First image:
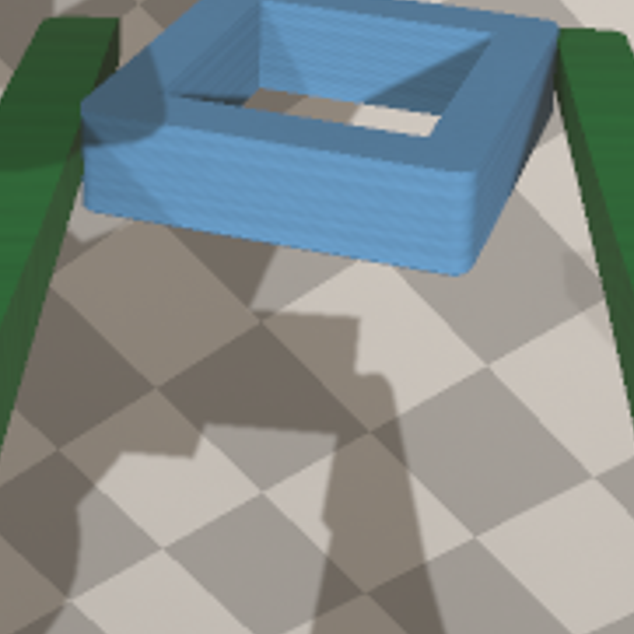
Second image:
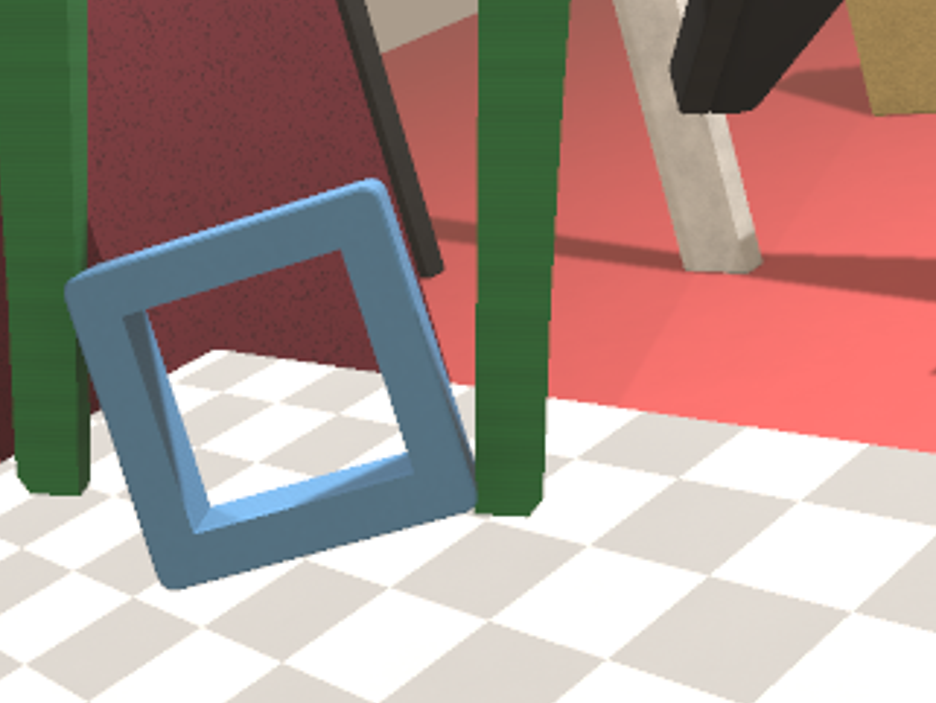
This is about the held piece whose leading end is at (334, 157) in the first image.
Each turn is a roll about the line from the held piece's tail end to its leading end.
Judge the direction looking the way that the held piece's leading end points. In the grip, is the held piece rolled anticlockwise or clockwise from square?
Clockwise

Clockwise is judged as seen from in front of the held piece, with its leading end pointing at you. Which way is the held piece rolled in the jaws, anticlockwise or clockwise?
Anticlockwise

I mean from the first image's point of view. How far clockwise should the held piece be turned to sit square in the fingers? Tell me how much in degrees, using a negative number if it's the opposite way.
-18
